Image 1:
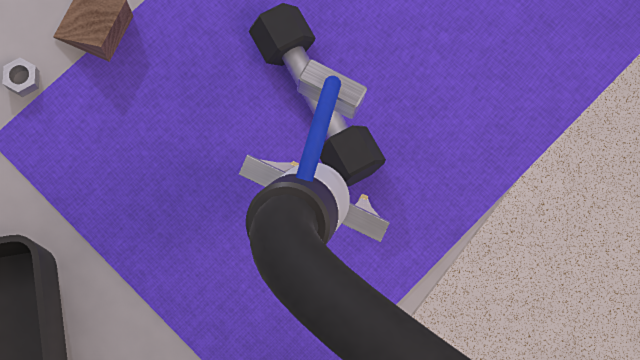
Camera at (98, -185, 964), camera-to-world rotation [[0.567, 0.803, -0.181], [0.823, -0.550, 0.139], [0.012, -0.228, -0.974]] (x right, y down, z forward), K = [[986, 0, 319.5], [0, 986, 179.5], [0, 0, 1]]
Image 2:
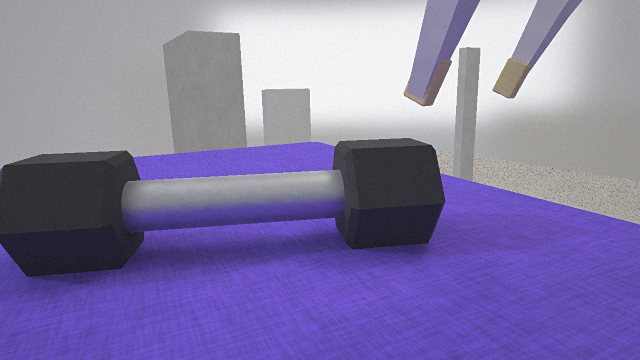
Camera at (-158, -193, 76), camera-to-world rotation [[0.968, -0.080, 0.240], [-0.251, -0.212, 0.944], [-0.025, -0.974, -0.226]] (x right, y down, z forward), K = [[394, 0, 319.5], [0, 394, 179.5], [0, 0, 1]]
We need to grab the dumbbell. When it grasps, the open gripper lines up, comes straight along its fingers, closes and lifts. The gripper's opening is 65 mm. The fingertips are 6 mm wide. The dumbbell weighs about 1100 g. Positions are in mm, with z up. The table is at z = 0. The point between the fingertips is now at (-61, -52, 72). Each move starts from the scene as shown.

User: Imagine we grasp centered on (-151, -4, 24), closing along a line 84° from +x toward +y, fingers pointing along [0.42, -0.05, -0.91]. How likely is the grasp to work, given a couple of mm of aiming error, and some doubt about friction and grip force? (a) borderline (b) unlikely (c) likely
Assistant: a

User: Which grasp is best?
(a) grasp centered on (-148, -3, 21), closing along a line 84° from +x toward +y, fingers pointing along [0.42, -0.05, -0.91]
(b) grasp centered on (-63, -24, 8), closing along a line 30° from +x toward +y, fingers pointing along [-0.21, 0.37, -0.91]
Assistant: (a)

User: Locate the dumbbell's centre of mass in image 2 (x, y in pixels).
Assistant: (239, 199)

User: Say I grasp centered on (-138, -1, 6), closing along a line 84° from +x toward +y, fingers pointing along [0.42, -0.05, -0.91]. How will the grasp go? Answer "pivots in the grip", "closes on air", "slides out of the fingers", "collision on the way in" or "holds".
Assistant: holds

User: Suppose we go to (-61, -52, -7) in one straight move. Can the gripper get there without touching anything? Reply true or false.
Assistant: false
